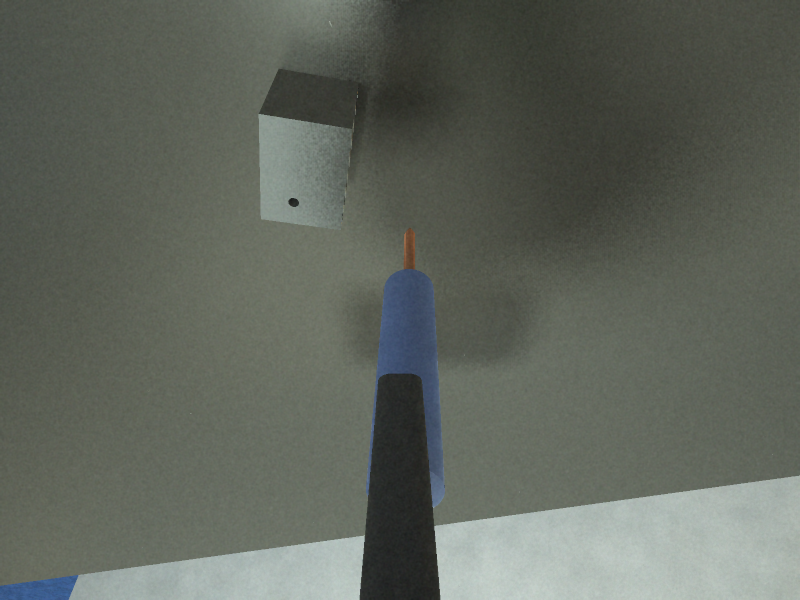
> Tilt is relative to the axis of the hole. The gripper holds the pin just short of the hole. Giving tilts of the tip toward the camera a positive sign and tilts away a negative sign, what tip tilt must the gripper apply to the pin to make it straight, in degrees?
+10°
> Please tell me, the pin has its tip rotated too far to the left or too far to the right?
Too far to the right.
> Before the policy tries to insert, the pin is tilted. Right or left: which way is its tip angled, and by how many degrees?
Right, 3 degrees
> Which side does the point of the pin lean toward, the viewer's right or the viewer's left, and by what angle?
The viewer's right, 3°
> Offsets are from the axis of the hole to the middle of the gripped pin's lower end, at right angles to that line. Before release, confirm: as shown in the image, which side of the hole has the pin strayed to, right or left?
Right
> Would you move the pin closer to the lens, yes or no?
No
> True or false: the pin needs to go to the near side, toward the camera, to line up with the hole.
False
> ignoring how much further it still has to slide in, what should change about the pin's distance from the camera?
make it farther
